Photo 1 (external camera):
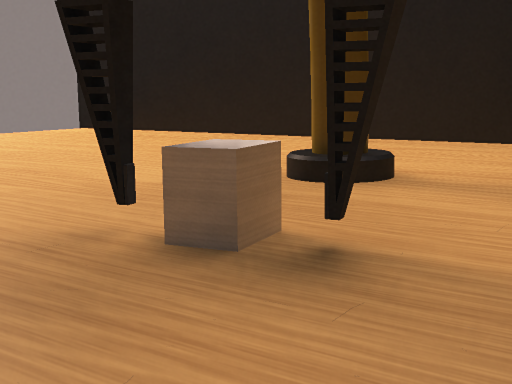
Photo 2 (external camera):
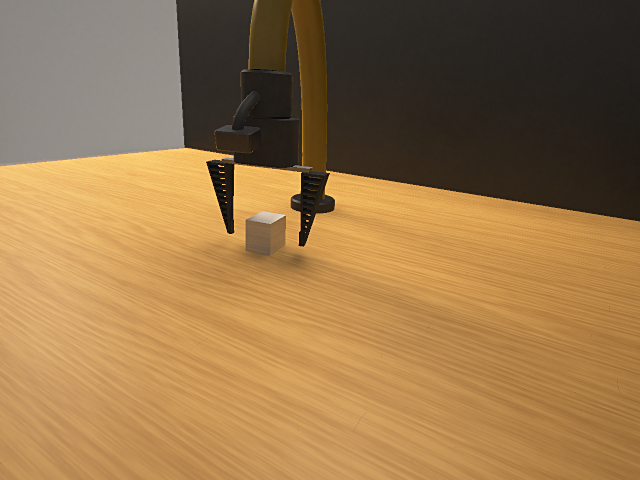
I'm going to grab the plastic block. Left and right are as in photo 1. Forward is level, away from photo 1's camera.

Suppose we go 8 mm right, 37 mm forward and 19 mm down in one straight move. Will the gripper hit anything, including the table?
Yes
